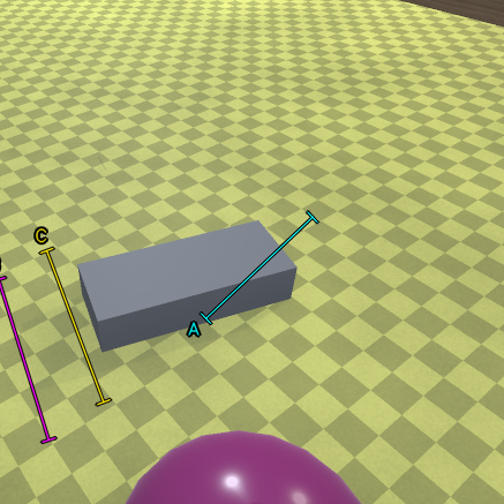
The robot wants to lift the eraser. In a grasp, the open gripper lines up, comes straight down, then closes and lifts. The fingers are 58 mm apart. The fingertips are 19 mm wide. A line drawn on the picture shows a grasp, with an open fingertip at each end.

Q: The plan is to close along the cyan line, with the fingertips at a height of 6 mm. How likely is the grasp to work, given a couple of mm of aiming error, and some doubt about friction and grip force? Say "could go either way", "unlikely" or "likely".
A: unlikely
